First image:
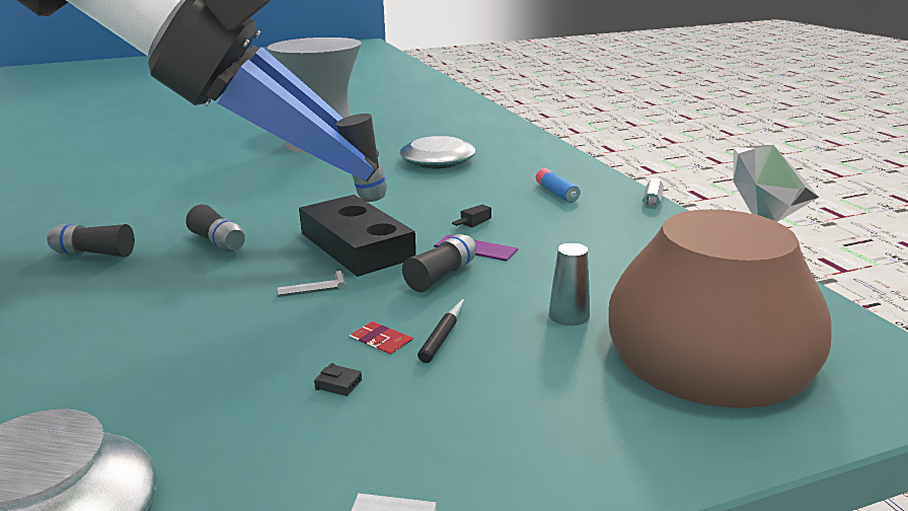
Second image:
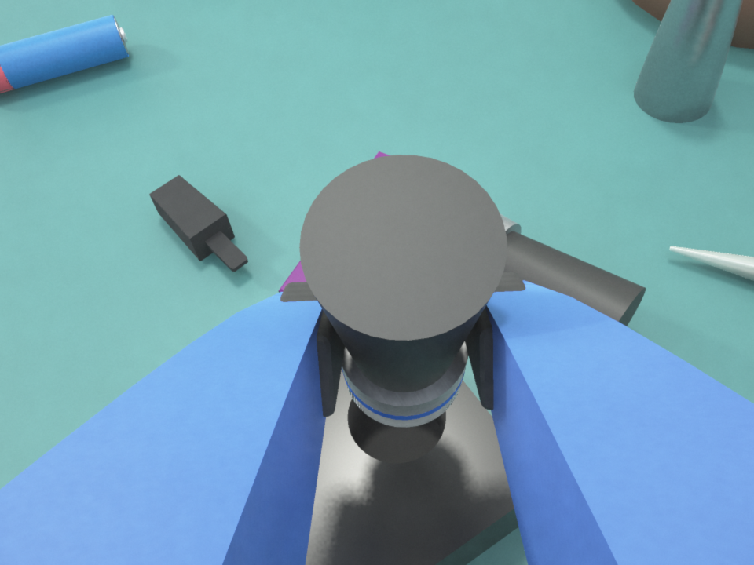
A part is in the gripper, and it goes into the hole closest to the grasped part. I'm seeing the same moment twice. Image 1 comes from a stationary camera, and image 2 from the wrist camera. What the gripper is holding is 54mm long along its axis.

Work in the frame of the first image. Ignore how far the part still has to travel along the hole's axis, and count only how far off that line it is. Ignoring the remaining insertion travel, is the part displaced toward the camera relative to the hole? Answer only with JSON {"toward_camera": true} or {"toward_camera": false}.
{"toward_camera": true}
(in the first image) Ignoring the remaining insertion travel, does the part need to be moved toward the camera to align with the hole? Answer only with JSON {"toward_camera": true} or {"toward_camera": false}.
{"toward_camera": false}
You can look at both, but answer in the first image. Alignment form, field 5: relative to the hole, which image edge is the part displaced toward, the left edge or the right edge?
Left edge
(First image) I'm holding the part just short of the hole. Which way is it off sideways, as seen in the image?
Left.
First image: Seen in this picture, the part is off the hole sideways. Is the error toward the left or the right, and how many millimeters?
Toward the left, 3.4 mm
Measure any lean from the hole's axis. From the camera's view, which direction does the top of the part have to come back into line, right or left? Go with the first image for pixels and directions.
Right
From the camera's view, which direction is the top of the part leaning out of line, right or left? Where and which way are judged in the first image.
Left
